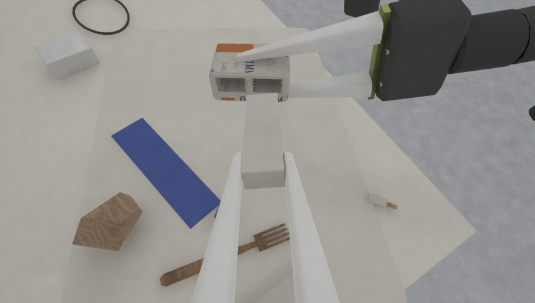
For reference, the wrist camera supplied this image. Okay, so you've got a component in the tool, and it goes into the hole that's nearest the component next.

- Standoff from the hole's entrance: 25.3 mm
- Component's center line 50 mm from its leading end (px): (263, 139)
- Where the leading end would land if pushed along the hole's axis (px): (264, 81)
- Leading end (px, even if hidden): (262, 101)
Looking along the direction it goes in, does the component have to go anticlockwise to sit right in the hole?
No
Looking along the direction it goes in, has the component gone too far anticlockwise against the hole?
Yes
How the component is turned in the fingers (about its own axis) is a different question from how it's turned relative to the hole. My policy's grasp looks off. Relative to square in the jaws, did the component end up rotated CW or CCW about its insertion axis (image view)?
CCW
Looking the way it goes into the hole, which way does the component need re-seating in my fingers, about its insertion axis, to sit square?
Clockwise
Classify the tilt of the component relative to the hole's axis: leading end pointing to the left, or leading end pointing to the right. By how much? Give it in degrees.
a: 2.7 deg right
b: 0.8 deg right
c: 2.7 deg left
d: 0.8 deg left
c
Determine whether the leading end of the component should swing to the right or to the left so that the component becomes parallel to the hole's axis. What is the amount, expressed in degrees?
Right, 2.7 deg
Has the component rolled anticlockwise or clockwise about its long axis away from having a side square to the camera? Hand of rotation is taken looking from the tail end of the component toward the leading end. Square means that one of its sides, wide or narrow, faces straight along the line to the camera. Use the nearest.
Anticlockwise
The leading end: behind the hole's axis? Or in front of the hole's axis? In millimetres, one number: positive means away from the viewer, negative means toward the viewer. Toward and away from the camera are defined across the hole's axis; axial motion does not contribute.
-6.3
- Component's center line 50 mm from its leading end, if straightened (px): (259, 150)
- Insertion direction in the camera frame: [0.05, -0.82, 0.57]
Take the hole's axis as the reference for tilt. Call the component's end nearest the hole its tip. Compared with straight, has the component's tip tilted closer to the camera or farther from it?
Farther from the camera.
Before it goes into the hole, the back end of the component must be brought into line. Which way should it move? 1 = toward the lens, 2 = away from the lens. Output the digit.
2
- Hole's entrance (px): (266, 87)
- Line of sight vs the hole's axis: 41.1 deg
